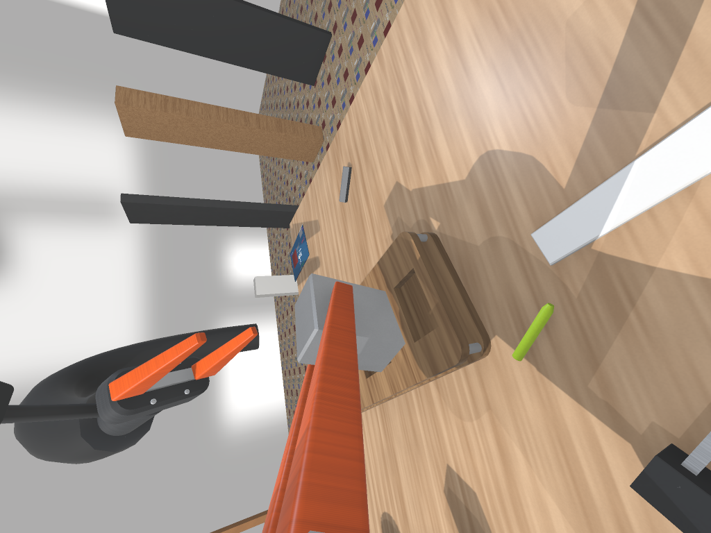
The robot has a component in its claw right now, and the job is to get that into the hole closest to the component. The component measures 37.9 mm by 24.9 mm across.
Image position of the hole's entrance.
(413, 305)
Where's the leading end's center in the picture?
(385, 330)
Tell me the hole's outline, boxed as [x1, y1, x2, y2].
[393, 267, 438, 342]
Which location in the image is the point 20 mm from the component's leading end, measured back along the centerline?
(354, 324)
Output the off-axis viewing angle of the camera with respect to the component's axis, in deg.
58
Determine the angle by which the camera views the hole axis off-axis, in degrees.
52
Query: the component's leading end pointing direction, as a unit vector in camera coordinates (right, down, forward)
[0.88, 0.24, 0.41]
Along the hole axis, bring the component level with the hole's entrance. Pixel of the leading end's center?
(419, 324)
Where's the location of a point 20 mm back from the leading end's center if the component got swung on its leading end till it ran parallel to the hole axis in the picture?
(353, 334)
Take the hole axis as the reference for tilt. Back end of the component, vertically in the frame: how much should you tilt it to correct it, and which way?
16°, down
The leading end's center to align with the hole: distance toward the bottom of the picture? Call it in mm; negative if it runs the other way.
-12.0
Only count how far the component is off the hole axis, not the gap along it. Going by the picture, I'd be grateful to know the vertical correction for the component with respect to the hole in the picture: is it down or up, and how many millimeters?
Up, 12.0 mm
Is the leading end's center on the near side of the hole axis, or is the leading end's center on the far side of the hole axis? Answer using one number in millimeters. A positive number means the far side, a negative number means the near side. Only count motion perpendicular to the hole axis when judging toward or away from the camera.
-1.9
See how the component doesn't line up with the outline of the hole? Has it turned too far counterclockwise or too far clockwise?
counterclockwise
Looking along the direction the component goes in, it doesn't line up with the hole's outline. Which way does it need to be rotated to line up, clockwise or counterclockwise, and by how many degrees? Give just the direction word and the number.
clockwise 17
